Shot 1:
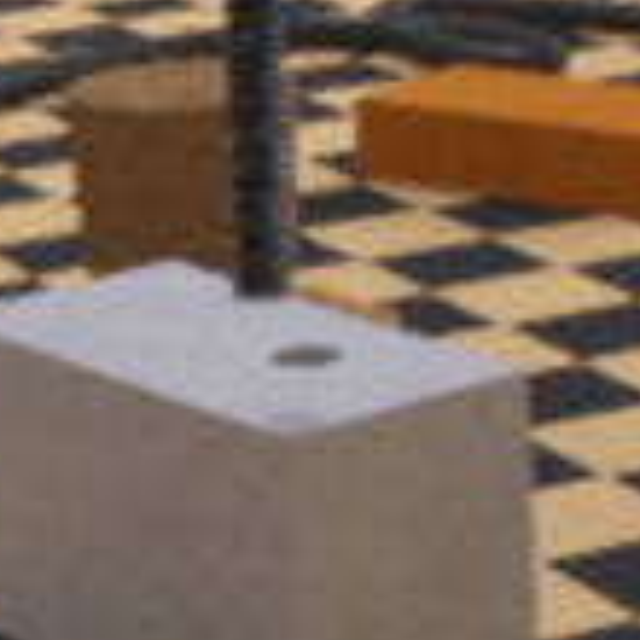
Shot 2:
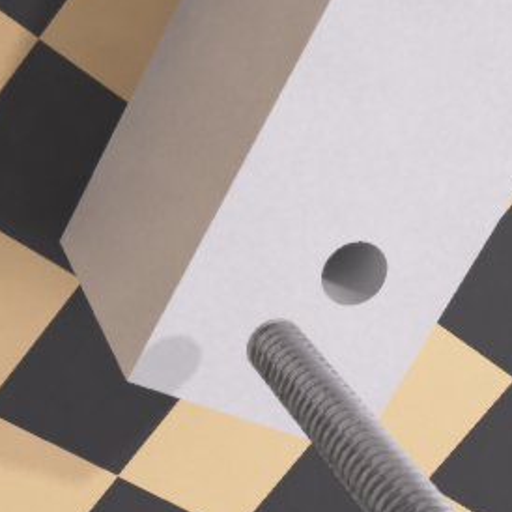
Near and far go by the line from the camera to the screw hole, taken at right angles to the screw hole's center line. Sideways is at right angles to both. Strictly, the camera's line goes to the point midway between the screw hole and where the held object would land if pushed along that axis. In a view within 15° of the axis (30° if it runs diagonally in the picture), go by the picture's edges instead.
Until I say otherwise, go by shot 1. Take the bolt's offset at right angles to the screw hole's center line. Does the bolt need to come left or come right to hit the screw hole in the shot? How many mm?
Right, 3.9 mm
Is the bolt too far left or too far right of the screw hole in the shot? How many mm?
Left, 3.9 mm
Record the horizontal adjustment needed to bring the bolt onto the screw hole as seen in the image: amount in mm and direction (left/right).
3.9 mm right
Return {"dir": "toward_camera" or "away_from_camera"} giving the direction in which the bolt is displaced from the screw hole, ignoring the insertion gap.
{"dir": "toward_camera"}
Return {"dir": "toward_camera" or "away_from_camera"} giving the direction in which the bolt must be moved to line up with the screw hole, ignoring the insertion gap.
{"dir": "away_from_camera"}
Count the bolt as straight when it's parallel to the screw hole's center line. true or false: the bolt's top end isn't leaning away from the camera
false
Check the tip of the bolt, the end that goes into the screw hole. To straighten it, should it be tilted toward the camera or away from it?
Away from it
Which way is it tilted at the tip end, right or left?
left
